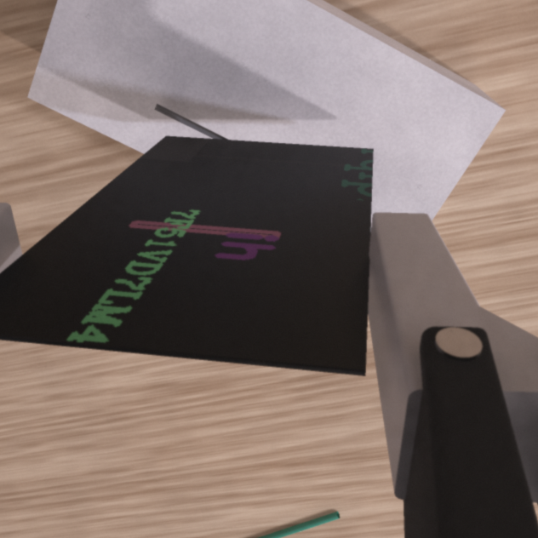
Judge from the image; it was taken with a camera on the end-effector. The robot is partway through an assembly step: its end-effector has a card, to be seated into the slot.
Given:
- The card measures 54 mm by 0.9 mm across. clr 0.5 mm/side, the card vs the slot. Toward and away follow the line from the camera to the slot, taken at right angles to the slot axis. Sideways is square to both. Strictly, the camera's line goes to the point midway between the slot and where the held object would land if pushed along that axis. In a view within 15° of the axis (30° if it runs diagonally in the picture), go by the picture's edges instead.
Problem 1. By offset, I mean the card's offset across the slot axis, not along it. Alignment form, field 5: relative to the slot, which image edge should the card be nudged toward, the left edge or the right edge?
Left edge
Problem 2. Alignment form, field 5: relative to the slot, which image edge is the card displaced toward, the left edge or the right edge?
Right edge
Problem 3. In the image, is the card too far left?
No
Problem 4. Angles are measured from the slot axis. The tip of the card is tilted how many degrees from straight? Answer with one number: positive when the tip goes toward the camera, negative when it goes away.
+2°
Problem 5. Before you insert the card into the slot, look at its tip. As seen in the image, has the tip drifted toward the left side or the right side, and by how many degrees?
The right side, 4 degrees
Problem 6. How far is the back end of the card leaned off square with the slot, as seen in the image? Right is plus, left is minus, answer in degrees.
-4°
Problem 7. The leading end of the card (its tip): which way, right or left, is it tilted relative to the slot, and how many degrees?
Right, 4°
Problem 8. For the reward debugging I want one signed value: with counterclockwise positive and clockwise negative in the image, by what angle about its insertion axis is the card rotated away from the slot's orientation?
26°
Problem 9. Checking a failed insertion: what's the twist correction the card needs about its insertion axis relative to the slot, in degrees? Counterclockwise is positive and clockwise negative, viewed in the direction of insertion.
-26°
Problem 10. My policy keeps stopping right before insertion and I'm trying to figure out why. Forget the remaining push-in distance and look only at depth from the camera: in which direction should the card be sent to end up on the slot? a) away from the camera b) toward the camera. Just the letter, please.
a
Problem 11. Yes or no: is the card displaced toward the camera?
Yes
